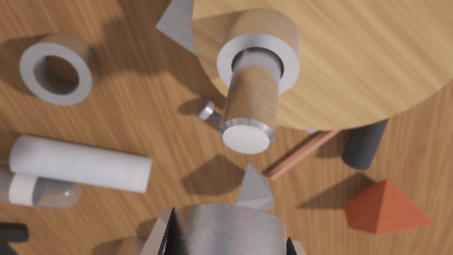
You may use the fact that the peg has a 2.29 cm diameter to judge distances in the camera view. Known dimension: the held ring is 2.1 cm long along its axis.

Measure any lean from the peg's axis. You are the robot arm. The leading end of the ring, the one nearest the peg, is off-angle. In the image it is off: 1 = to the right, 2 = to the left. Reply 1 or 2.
2
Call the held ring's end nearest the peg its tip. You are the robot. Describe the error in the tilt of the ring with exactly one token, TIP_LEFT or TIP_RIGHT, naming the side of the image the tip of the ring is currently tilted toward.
TIP_LEFT
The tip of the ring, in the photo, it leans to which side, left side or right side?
left
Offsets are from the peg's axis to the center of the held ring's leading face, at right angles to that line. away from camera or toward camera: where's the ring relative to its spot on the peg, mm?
away from camera, 7.1 mm
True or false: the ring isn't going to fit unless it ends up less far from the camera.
True
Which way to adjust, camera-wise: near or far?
Near.
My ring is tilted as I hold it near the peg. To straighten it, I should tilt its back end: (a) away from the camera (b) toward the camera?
b
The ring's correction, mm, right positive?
1.3 mm
